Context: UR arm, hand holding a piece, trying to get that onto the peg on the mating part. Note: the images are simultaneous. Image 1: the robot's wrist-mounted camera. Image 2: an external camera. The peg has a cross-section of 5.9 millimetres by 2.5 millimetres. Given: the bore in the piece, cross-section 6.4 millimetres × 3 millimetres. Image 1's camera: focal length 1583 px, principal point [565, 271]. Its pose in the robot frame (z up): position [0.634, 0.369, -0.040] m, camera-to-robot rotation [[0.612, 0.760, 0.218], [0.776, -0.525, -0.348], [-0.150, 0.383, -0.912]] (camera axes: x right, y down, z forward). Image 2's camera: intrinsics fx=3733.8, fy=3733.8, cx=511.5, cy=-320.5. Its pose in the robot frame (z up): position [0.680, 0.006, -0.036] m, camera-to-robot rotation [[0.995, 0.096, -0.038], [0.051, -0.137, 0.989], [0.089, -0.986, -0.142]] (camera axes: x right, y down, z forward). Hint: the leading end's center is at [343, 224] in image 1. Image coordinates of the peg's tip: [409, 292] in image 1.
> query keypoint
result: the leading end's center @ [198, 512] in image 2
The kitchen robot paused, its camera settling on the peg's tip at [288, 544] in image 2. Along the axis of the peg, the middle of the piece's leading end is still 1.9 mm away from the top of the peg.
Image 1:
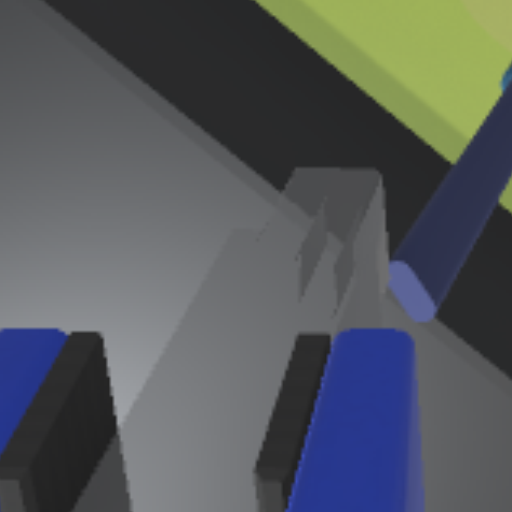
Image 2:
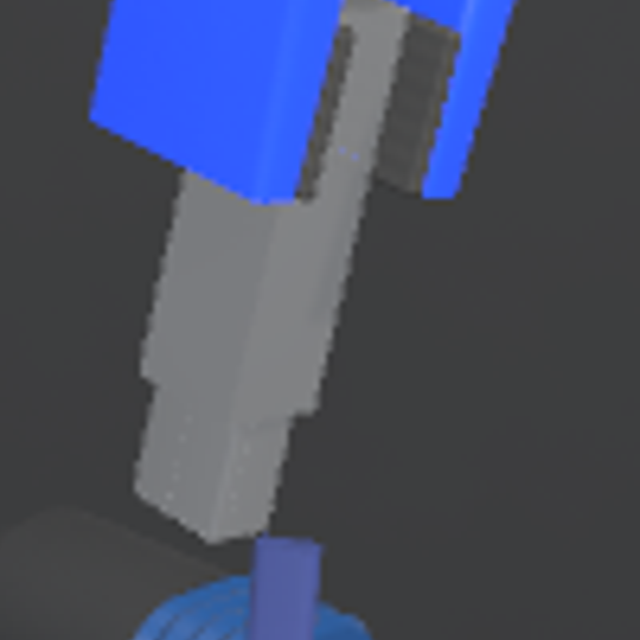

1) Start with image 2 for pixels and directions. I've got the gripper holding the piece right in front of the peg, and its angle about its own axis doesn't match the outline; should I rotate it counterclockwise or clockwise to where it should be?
Rotate it 32° counterclockwise.

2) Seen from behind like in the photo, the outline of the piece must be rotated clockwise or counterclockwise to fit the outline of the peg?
counterclockwise

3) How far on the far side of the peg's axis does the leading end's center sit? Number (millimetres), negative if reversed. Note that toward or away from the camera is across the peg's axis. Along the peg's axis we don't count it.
1

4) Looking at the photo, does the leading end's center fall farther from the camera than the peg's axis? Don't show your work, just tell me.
yes

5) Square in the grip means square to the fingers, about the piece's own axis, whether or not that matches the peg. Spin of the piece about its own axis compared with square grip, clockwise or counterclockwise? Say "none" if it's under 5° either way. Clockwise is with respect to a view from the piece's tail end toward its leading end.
none

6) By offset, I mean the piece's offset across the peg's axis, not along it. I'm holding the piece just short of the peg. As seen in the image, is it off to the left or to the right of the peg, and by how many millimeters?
To the left, 8 mm

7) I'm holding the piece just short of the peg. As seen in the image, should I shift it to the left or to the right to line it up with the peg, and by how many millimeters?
To the right, 8 mm

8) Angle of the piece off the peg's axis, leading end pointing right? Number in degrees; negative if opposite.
-8

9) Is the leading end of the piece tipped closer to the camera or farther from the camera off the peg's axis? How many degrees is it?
farther, 3°

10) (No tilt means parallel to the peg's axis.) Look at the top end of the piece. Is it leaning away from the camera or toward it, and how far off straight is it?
Toward the camera, 3 degrees
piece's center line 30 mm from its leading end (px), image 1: [242, 449]
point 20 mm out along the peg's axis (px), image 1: [341, 402]
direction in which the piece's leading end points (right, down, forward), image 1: [0.10, -0.51, 0.86]
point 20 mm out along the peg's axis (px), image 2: [307, 321]
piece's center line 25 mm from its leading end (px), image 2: [260, 243]
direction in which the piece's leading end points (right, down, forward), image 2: [-0.23, 0.96, 0.19]
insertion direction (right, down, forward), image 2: [-0.09, 0.99, 0.14]
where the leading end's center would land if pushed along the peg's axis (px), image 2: [196, 533]
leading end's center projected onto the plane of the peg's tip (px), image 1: [350, 215]
